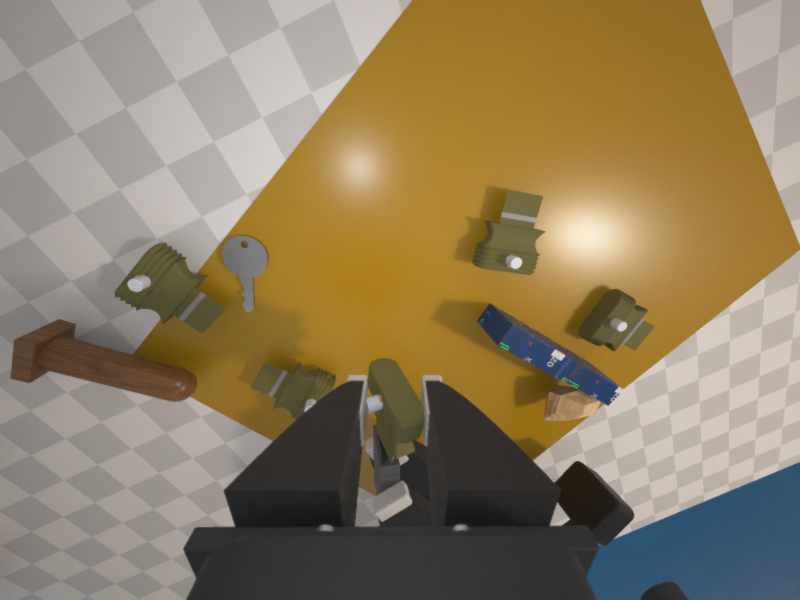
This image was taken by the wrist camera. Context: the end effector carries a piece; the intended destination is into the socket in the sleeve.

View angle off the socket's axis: 47°
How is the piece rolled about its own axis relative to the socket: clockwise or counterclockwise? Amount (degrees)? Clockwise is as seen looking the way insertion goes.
15° counterclockwise
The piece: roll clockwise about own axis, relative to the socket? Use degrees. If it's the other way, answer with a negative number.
-15
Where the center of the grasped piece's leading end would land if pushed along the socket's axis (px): [386, 450]
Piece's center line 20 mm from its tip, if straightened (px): [386, 413]
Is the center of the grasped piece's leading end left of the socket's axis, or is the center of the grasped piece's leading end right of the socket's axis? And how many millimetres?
0.7 mm right
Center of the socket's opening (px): [385, 443]
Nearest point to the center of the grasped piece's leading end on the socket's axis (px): [385, 437]
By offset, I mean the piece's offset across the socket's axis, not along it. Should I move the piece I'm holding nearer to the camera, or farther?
I should move it farther.
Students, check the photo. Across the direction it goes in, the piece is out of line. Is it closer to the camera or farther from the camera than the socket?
Closer
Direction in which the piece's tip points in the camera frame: [-0.12, 0.83, 0.55]
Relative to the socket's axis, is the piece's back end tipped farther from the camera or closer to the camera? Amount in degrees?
16° closer
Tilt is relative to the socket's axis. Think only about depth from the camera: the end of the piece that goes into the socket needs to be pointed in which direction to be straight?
Toward the camera
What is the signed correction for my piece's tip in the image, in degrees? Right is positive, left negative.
5°
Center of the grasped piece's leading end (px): [386, 443]
